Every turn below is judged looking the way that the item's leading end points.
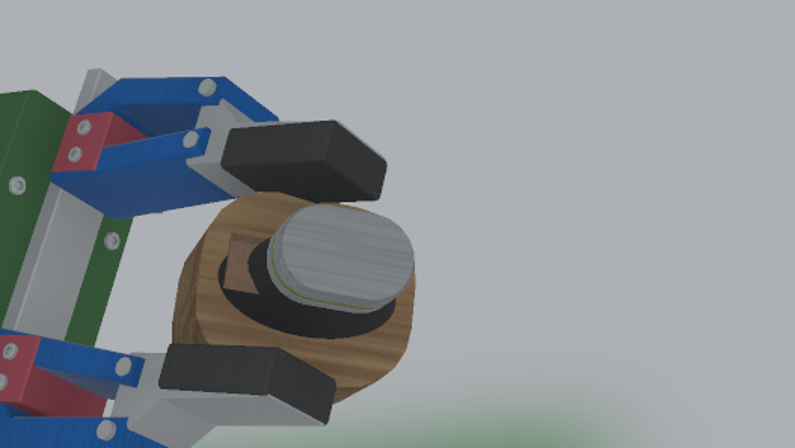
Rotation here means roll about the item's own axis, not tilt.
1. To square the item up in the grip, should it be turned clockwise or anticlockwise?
Anticlockwise
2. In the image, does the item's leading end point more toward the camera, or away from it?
Toward
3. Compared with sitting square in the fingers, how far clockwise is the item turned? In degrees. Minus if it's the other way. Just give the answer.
7
